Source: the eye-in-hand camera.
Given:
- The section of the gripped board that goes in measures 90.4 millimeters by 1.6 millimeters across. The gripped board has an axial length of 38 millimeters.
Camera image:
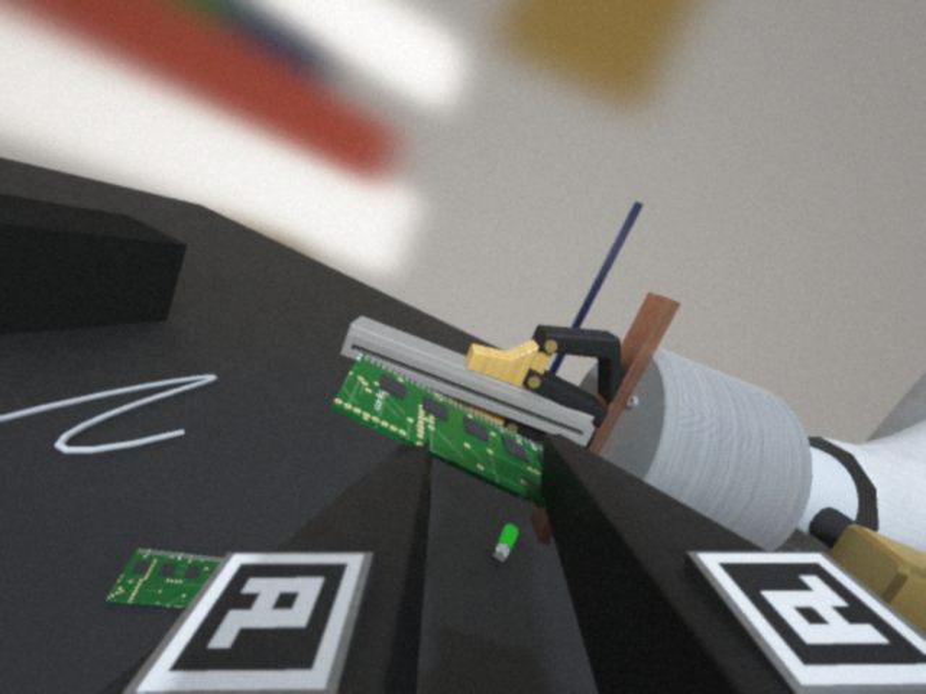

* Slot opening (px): [470, 391]
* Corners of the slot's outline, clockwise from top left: [357, 346], [579, 430], [577, 435], [355, 351]
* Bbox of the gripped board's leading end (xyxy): [364, 355, 583, 471]
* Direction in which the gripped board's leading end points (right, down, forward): [-0.07, -0.29, 0.95]
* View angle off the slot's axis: 22°
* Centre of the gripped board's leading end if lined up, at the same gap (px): [470, 405]
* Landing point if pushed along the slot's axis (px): [480, 402]

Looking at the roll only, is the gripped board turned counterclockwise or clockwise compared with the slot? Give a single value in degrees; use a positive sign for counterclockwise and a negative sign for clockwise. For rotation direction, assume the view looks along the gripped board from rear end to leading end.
-9

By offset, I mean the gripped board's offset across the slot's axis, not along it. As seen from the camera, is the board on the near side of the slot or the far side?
far

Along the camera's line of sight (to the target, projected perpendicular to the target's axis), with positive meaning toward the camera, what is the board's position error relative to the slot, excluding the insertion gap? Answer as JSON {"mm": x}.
{"mm": -4.3}

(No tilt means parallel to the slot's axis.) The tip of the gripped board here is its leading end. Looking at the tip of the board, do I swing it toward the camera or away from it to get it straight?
Away

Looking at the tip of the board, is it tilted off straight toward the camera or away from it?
Toward

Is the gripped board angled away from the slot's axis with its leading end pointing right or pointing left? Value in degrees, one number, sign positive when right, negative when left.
-5

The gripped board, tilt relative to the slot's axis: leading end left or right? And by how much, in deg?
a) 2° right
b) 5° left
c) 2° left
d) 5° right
b

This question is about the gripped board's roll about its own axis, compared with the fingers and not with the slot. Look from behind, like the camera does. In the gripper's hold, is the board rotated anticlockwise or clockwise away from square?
It's rotated clockwise by 30 degrees.

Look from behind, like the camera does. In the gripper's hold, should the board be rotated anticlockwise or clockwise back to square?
It should be rotated anticlockwise by 30 degrees.
